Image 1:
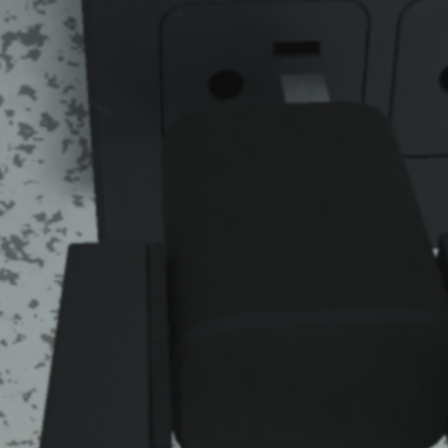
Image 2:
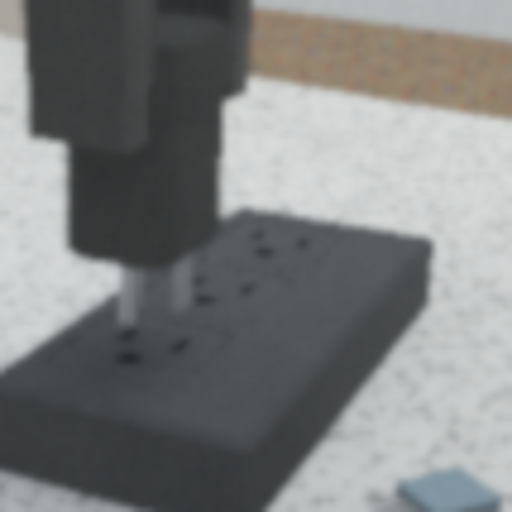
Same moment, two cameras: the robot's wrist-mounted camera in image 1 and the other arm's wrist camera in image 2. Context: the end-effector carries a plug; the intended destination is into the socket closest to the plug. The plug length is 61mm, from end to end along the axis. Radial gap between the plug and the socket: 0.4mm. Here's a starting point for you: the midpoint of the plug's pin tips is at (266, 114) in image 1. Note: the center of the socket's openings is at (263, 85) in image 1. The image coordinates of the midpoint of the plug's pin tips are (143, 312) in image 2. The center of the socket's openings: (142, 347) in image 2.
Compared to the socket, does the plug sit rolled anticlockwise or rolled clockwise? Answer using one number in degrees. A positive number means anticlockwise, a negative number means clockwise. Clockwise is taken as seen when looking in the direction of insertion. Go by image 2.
0
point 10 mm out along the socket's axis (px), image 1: (268, 119)
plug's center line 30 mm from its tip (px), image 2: (145, 175)
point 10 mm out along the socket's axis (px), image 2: (143, 304)
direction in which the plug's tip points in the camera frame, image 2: [-0.03, 0.96, 0.28]
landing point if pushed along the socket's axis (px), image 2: (143, 348)
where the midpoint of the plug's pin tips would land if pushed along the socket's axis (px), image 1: (262, 86)
